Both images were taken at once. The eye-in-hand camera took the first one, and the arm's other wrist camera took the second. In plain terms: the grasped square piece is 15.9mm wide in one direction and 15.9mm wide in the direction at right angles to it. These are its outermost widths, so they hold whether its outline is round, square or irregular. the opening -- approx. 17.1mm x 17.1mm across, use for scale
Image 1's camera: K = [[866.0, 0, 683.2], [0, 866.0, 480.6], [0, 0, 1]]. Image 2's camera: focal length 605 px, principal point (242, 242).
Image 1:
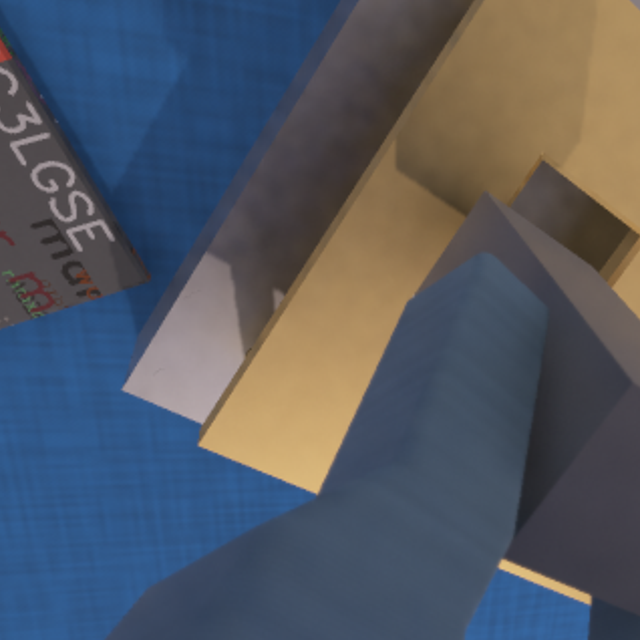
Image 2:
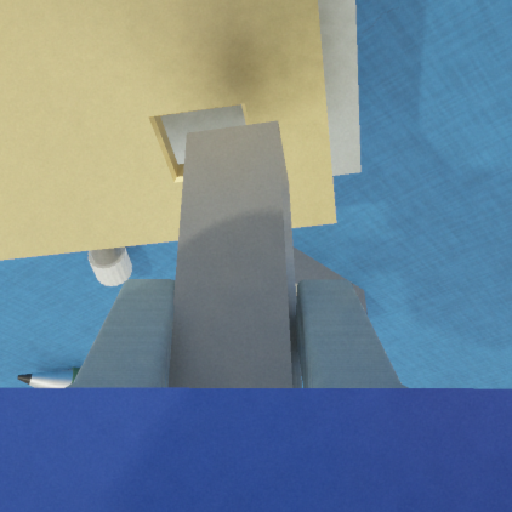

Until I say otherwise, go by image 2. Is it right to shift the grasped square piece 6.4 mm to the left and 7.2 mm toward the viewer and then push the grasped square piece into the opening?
Not yet. That move goes the wrong way. Shift the grasped square piece 6.4 mm to the left and 7.2 mm away from the viewer. Then push it straight in.
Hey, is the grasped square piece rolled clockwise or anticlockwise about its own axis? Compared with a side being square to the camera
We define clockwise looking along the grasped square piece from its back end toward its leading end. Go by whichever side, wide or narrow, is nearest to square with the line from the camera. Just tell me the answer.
Anticlockwise
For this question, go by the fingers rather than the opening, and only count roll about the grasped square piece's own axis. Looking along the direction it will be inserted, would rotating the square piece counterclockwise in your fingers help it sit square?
No
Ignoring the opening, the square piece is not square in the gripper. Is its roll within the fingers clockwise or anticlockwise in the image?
Anticlockwise
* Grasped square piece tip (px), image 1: (502, 284)
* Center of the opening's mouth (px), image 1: (557, 253)
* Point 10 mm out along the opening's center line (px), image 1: (578, 278)
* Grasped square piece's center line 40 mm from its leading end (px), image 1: (603, 445)
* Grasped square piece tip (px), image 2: (240, 159)
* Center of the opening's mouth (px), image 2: (207, 145)
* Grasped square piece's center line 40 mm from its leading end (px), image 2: (240, 362)
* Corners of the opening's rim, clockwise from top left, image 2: (153, 119), (241, 107), (255, 169), (176, 179)
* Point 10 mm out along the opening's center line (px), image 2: (205, 182)
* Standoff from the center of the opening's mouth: 10.8 mm
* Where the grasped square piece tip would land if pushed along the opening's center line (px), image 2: (240, 119)
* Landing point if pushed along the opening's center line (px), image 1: (485, 256)
